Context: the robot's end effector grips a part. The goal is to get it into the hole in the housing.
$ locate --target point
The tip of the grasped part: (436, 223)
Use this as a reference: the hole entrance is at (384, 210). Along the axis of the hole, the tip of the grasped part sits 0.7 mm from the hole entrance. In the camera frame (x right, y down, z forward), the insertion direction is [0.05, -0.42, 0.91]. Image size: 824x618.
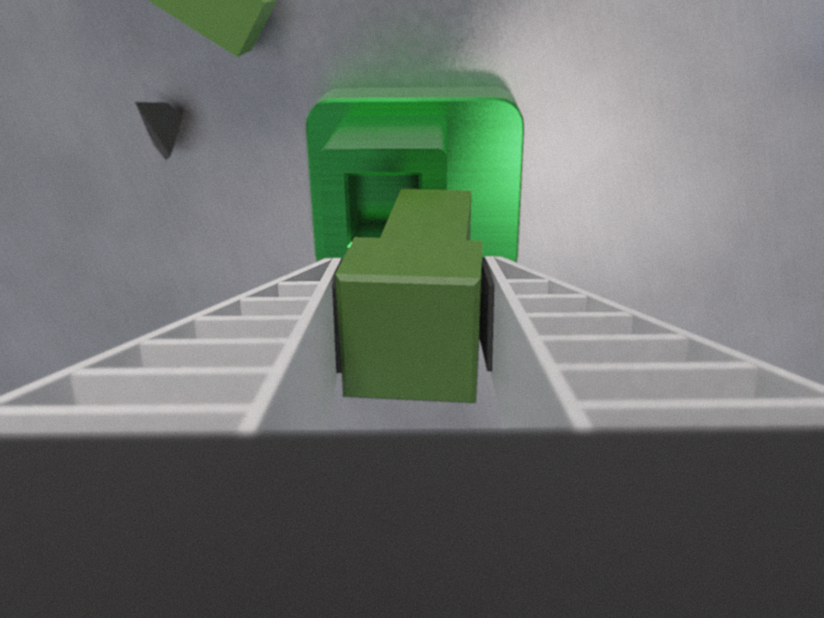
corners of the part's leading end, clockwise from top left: (401, 189), (471, 190), (470, 257), (402, 255)
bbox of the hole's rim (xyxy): [347, 176, 419, 243]
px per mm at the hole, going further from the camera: 3.6
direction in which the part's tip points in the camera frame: [0.11, -0.42, 0.90]
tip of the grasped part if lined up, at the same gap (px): (383, 211)
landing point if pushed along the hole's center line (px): (436, 222)

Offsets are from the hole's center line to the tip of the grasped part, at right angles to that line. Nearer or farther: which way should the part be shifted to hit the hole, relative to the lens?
Nearer

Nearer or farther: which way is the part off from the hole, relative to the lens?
Farther

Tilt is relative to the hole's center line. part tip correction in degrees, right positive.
-3.3

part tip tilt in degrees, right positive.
3.3

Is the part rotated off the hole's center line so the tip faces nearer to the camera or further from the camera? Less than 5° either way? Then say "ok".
ok

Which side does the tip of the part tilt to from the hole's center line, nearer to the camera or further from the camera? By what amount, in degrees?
0.6° nearer

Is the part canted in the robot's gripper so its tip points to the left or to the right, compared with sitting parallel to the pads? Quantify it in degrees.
6.2° right

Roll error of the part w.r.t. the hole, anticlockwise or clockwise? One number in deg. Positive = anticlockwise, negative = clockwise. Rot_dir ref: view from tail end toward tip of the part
-0.3
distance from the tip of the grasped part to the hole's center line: 14 mm
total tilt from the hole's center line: 3.4°
